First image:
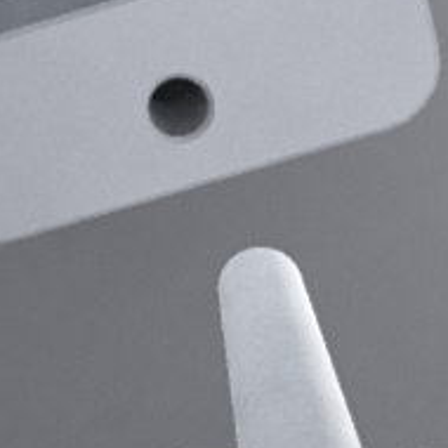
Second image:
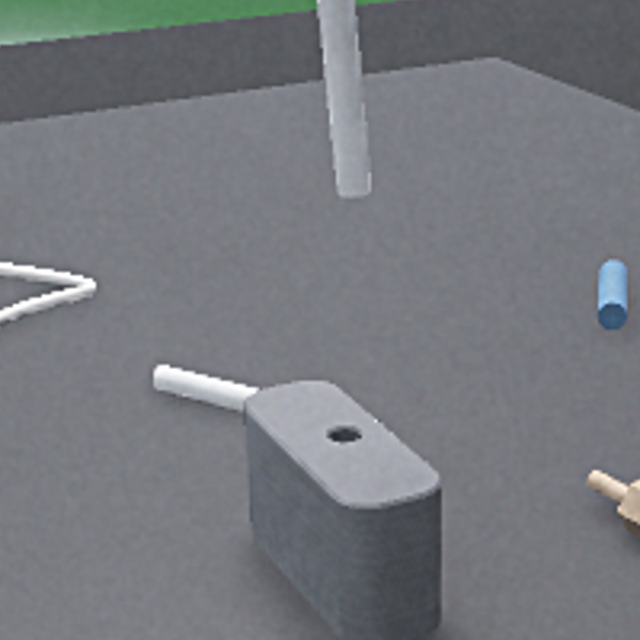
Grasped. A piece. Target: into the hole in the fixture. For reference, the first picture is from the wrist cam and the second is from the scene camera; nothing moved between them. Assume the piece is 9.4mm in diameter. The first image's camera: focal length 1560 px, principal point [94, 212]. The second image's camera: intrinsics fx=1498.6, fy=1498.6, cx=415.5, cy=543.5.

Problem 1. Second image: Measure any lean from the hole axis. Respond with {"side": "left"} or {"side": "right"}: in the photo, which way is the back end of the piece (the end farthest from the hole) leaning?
{"side": "left"}

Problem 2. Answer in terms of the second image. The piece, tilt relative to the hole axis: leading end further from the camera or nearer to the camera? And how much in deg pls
Further, 5 degrees

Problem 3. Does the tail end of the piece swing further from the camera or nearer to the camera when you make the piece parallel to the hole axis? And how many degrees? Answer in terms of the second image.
Further, 5 degrees

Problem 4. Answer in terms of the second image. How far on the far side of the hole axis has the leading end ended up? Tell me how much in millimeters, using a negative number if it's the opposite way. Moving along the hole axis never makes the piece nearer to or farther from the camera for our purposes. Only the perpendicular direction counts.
4.3

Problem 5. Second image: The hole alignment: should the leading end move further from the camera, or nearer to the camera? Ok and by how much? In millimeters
Nearer, 4.3 mm
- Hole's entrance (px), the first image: [178, 108]
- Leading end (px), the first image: [260, 288]
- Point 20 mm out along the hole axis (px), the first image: [189, 137]
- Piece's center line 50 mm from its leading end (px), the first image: [295, 436]
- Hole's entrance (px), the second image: [344, 433]
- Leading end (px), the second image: [354, 190]
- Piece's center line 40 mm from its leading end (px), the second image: [340, 43]
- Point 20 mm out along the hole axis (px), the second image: [343, 371]
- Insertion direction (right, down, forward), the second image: [0.00, 0.86, 0.51]
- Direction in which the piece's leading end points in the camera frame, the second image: [0.07, 0.81, 0.58]
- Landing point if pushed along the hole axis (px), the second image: [360, 427]
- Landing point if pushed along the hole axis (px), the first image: [201, 140]

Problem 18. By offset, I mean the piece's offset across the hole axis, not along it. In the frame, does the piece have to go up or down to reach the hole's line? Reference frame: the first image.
It has to go up in the frame.

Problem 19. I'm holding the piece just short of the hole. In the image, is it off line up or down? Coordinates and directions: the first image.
down
